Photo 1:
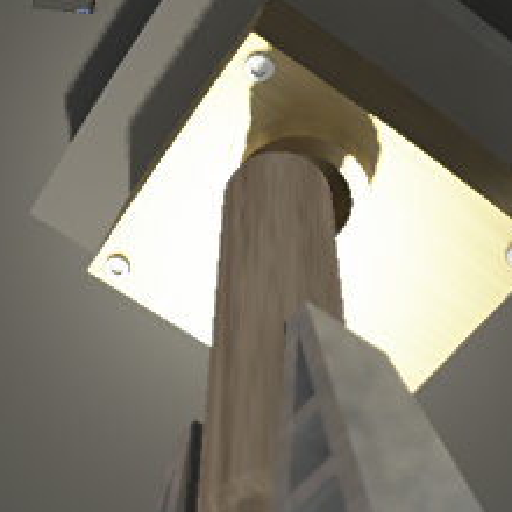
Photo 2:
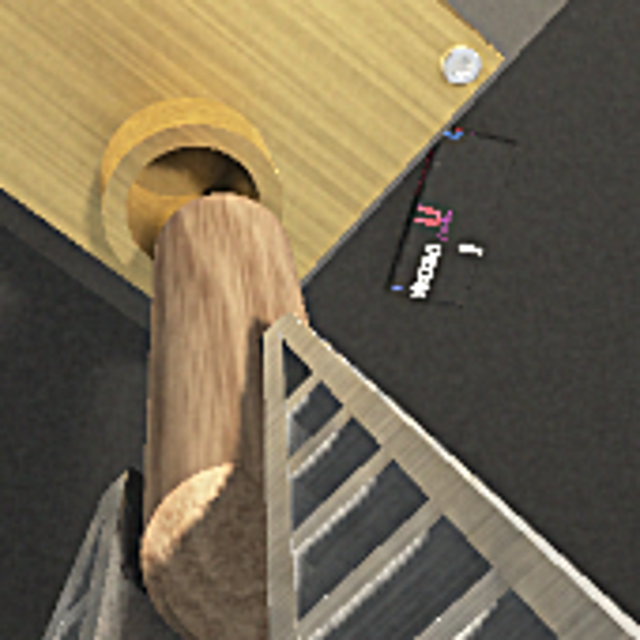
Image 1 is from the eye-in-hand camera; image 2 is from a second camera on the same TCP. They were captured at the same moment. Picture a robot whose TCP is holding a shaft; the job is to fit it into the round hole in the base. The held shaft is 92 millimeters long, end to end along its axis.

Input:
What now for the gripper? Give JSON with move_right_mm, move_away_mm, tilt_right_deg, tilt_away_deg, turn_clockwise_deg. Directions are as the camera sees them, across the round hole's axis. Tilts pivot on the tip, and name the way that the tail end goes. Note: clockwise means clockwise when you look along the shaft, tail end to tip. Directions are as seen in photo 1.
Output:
{"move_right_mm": 5.0, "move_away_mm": 3.6, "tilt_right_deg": -6, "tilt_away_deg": -4, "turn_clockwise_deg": 0}
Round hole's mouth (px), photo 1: [300, 202]
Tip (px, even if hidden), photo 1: [277, 196]
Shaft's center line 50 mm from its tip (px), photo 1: [279, 342]
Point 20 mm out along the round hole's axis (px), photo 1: [294, 243]
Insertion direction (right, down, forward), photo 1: [0.09, -0.61, 0.79]
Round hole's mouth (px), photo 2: [193, 209]
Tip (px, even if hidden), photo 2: [222, 255]
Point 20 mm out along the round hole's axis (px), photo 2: [205, 261]
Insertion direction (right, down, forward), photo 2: [-0.03, -0.30, 0.95]
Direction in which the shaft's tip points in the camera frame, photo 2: [0.06, -0.22, 0.97]
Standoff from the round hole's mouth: 7.7 mm
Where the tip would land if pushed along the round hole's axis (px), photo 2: [216, 235]
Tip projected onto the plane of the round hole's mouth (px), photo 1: [280, 182]
